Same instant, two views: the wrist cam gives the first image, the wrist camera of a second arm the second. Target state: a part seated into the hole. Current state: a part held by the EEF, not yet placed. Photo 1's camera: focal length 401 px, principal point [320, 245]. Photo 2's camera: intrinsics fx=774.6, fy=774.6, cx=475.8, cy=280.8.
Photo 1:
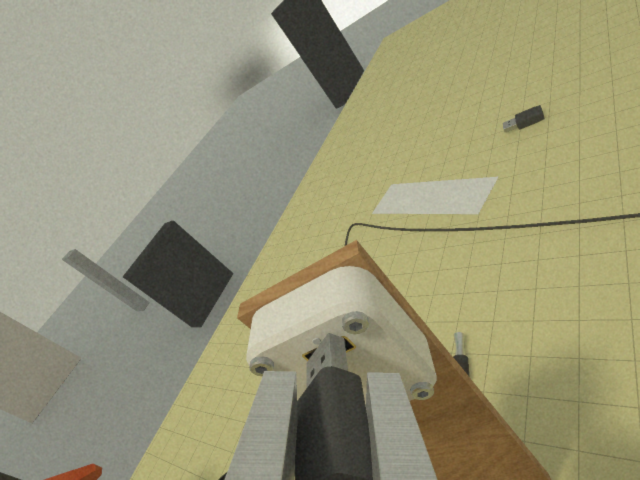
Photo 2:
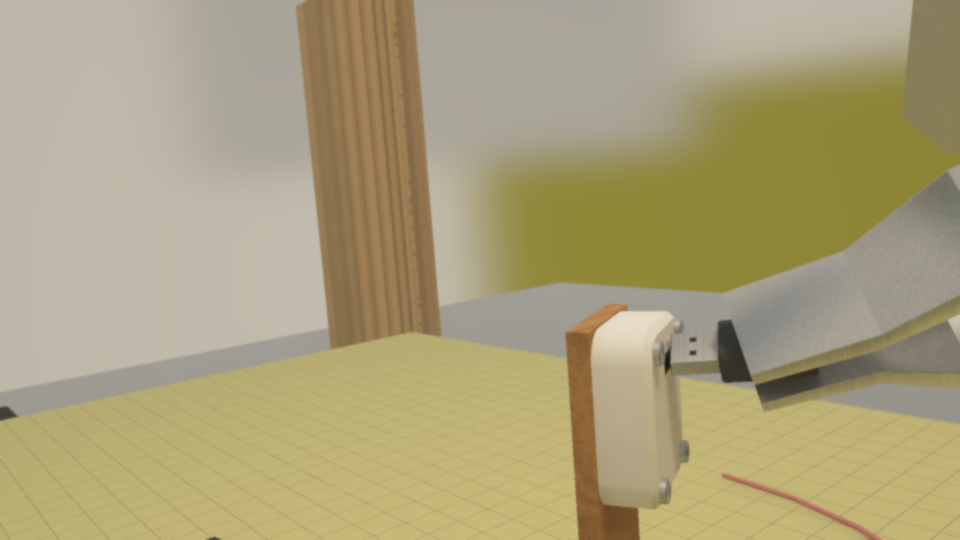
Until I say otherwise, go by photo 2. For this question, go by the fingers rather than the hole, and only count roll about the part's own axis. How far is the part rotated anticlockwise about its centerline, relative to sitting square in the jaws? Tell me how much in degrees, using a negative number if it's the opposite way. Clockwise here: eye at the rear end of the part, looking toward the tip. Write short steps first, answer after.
Across its tip, its midline runs from [670, 347] to [672, 361]
Square in the fingers, that would run from [670, 351] to [672, 357]
So it's rolled about 28° clockwise
=> -28
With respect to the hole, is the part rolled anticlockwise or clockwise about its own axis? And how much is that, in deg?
anticlockwise, 27°
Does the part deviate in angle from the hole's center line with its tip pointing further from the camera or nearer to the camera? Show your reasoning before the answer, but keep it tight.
If it were straight, the part would be seen about 80° from end-on
It's seen about 84° from end-on
Its rear end leans 84 - 80 = 4° further from the camera, so its tip points nearer to the camera
=> nearer
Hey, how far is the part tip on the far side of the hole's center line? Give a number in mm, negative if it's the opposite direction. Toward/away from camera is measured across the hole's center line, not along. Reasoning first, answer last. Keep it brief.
Photo 2: tip at [671, 354], hole at [668, 360]
Photo 1: tip at [324, 350], hole at [328, 351]
Let g be the gap along the axis, d the offset away from photo 2's camera, and s the offset downward in photo 2
s ≈ -1.6 mm
In photo 2 it looks 0.7 mm out along the axis: 0.98 g + 0.18 d = 0.7
In photo 1 it looks -1.0 mm across the axis (right is positive): 0.94 d + 0.34 s = -1.0
Solving: g = 0.8 mm, d = -0.5 mm
=> -0.5
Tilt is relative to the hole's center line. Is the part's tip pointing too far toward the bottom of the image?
Yes
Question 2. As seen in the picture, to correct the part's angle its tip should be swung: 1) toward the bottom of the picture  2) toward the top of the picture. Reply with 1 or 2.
2
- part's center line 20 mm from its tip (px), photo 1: [329, 423]
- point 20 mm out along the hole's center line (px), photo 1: [331, 428]
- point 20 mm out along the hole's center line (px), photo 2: [749, 362]
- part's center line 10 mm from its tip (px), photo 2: [711, 351]
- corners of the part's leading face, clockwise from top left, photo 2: [670, 333], [673, 346], [672, 376], [669, 362]
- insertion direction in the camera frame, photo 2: [-0.91, 0.02, 0.41]
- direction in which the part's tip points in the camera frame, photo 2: [-0.94, 0.10, 0.34]
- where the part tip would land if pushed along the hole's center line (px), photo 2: [668, 354]
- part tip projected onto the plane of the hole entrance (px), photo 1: [324, 348]
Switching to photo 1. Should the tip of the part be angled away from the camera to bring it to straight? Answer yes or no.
no
